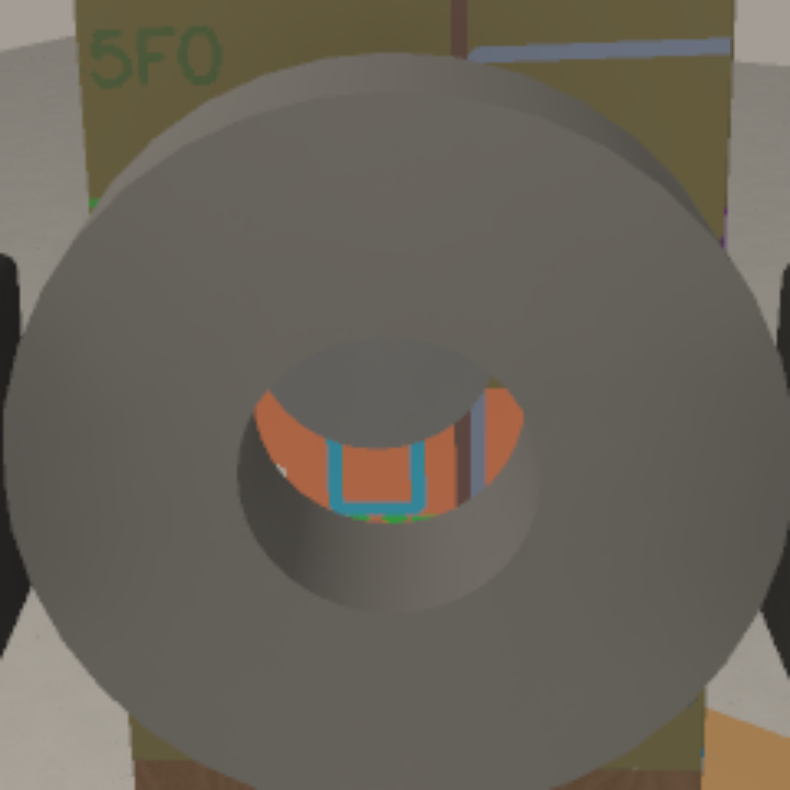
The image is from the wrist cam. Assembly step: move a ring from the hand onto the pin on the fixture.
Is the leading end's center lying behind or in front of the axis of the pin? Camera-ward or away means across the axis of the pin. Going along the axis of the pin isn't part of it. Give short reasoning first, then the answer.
Leading end at (388, 400), pin at (375, 336)
Gap along the axis ≈ 10.4 mm
Pushed straight on, it lands at (388, 351)
Its miss has a component of 15.4 px away from the viewer
Scale that way ≈ 11.75 px/mm
Offset = 15.4 / 11.75 = 1.3 mm
Answer: Behind
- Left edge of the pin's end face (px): (252, 333)
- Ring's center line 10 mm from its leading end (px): (387, 455)
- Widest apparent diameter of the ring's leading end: 707 px
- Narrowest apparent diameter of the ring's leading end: 651 px
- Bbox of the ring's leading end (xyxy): [44, 54, 751, 706]
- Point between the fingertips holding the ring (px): (387, 430)
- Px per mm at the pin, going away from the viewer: 11.8
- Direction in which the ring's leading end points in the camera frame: [0.12, -0.31, 0.94]
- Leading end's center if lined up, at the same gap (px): (373, 383)
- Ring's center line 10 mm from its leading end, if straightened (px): (387, 455)
